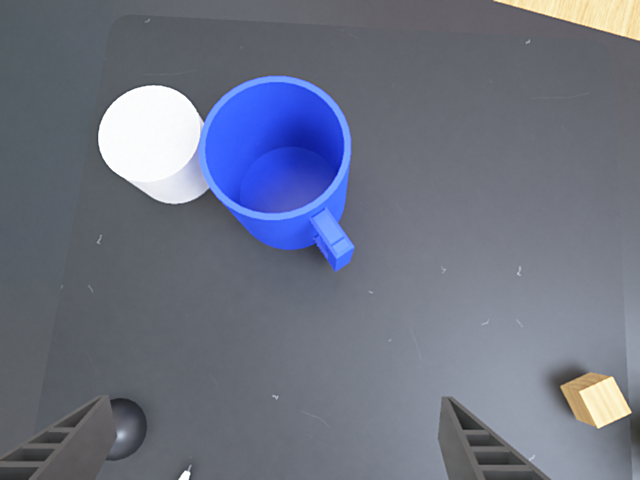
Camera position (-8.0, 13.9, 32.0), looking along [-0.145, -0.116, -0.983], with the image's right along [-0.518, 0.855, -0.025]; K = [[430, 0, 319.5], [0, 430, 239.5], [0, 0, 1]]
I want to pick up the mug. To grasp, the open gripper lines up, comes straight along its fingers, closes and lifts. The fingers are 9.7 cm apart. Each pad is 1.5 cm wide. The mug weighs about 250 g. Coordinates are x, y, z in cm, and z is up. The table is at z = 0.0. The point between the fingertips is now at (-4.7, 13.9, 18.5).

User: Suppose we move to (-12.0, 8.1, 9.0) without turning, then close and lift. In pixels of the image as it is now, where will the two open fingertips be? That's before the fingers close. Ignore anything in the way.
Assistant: (192, 203) and (366, 202)

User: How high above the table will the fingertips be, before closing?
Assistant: 9.0 cm

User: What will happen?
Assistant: It slips out as the fingers close.

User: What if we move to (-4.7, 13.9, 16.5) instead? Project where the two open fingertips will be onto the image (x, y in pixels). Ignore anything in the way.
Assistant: (142, 403) and (424, 404)

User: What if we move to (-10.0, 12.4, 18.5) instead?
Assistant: (172, 240) and (477, 238)
